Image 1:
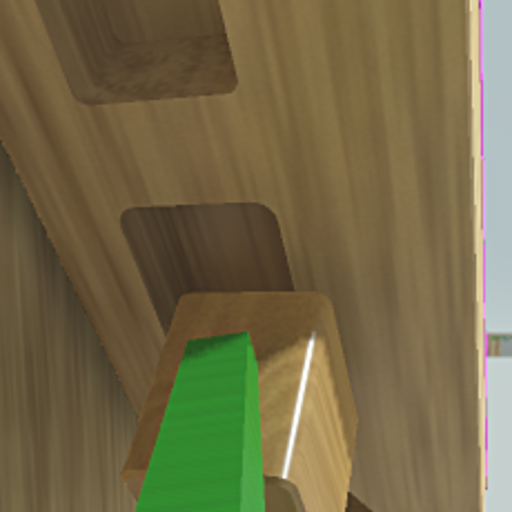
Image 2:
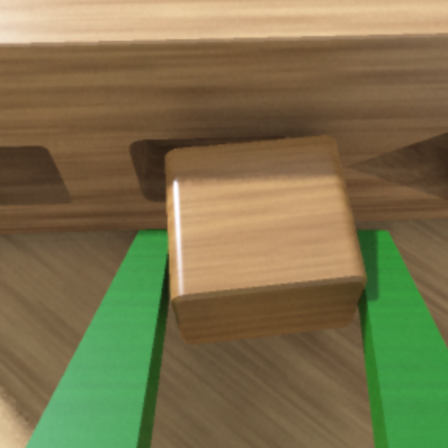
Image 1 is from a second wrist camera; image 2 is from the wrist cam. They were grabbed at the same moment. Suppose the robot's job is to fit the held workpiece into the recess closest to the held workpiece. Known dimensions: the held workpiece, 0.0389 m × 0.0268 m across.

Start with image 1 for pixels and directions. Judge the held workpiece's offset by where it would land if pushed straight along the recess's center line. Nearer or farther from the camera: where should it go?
nearer

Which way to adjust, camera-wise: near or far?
Near.

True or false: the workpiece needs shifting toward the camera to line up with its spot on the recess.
True

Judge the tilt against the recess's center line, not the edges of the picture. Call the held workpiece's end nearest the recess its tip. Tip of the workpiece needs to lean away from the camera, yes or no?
Yes

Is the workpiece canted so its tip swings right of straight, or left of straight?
Left

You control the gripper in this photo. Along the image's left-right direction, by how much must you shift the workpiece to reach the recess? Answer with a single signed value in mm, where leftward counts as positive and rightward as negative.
+13.2 mm

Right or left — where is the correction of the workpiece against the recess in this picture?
Left
